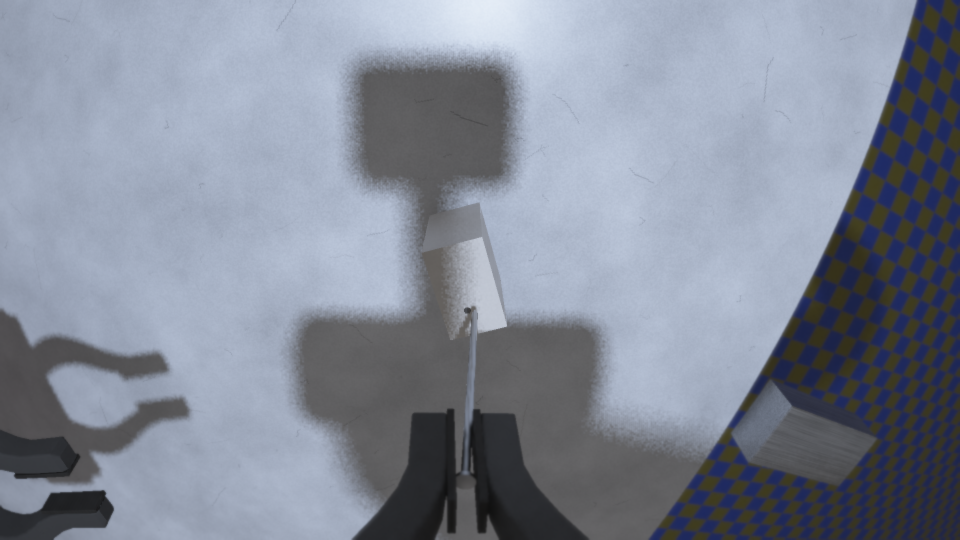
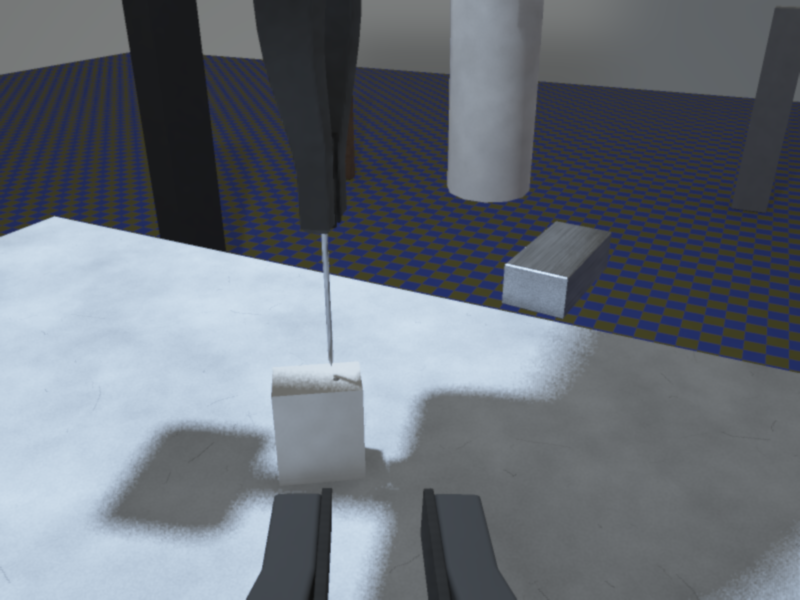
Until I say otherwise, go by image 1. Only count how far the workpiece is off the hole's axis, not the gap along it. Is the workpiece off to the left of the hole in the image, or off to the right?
It's off to the right.
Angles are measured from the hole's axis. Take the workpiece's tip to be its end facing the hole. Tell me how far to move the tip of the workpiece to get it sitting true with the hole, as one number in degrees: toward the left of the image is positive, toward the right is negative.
2°
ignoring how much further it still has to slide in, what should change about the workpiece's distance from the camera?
make it farther
